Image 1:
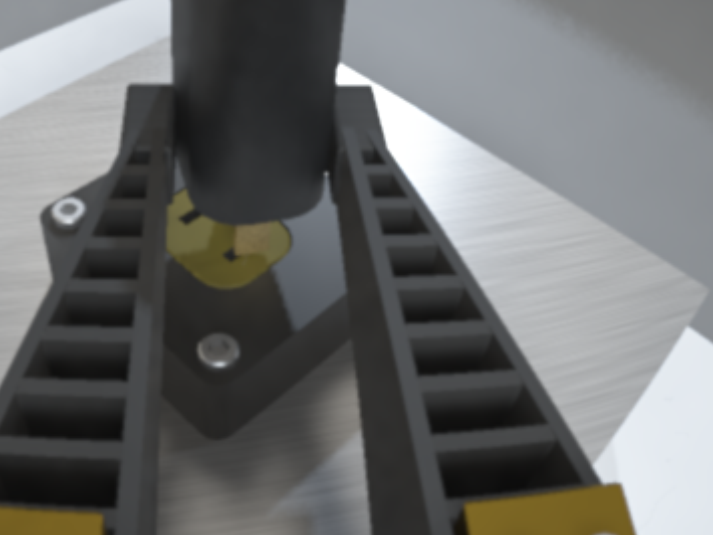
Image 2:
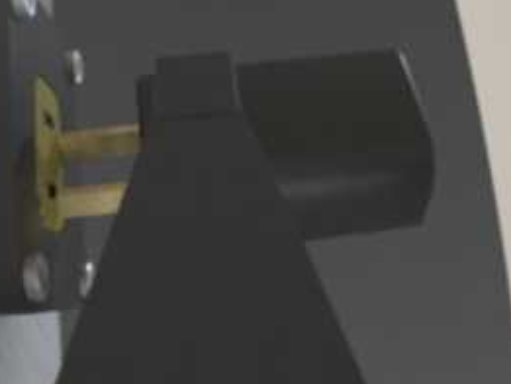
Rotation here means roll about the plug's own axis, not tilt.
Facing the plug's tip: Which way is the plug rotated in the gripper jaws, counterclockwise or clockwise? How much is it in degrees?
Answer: clockwise, 12°
